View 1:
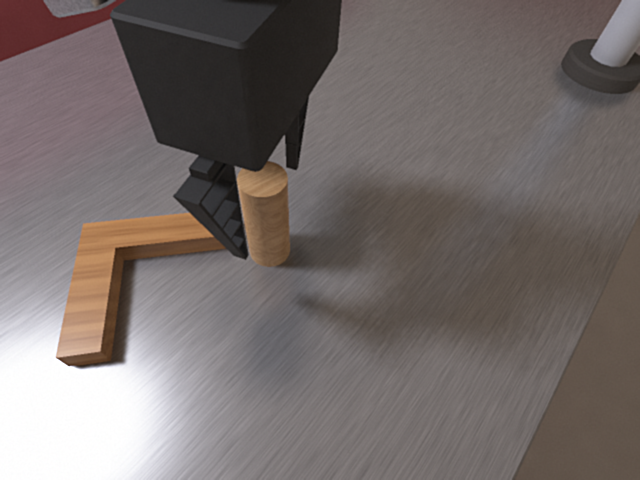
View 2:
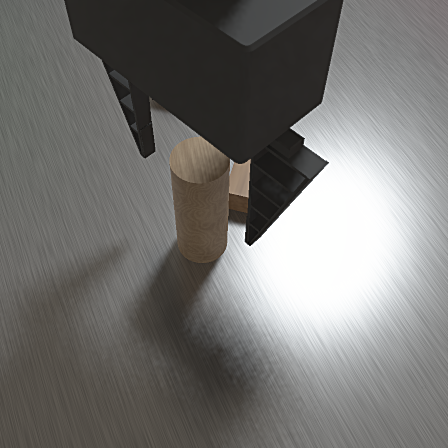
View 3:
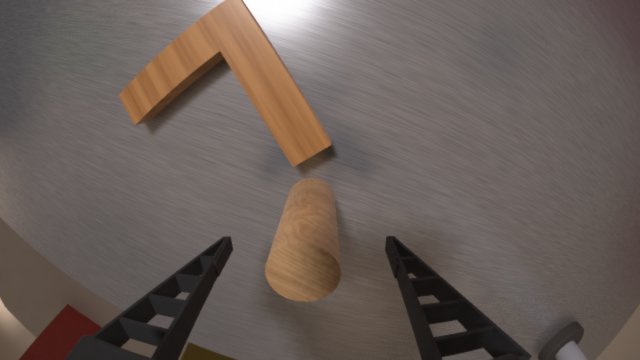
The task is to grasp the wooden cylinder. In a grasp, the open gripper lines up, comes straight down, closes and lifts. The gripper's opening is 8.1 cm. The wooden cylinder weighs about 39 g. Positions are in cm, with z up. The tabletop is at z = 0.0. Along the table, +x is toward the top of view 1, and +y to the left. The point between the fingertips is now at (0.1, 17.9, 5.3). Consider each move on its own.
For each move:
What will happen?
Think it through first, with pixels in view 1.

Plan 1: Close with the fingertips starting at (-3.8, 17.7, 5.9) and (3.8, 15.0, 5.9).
Open fingertips: (266, 251) and (311, 166)
Their height above the table: 5.9 cm
Way in: clear.
The fingers overlap it by 2.3 cm from their tips.
They only catch its edge, so the first finger pushes it aside.
Answer: A finger catches its edge, and pushes it aside.

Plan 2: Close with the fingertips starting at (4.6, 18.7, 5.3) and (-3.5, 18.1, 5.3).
Open fingertips: (261, 162) and (261, 250)
Their height above the table: 5.3 cm
Way in: clear.
The fingers overlap it by 2.8 cm from their tips.
Width at the pads: 3.2 cm
Once gripped, the pads press on it head-on.
Weight: about 39 g
Center of mass: (266, 218), 0.3 cm horizontally from the middle of where it's gripped
The pads can hold that.
Answer: It's held firmly, and lifts cleanly.

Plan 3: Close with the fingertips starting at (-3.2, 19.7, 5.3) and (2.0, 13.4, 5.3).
Open fingertips: (237, 246) and (333, 190)
Their height above the table: 5.3 cm
Way in: clear.
The fingers overlap it by 2.9 cm from their tips.
They only catch its edge, so the first finger pushes it aside.
Answer: A finger catches its edge, and pushes it aside.

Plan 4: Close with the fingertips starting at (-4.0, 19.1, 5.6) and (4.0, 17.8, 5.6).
Open fingertips: (244, 254) and (272, 164)
Their height above the table: 5.6 cm
Way in: clear.
The fingers overlap it by 2.5 cm from their tips.
Width at the pads: 3.1 cm
Once gripped, the pads press on it head-on.
Weight: about 39 g
Center of mass: (266, 218), 0.3 cm horizontally from the middle of where it's gripped
The pads can hold that.
Answer: It's held firmly, and lifts cleanly.

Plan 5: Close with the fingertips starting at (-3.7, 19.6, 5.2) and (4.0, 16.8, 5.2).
Open fingertips: (237, 253) and (286, 169)
Their height above the table: 5.2 cm
Way in: clear.
The fingers overlap it by 2.9 cm from their tips.
Width at the pads: 3.1 cm
Once gripped, the pads press on it head-on.
Weight: about 39 g
Center of mass: (266, 218), 0.1 cm horizontally from the middle of where it's gripped
The pads can hold that.
Answer: It's held firmly, and lifts cleanly.

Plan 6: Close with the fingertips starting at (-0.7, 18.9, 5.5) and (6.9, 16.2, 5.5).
Open fingertips: (252, 215) and (296, 141)
Their height above the table: 5.5 cm
Way in: a finger hits the wooden cylinder at (242, 187).
Answer: A finger hits the wooden cylinder on the way in.
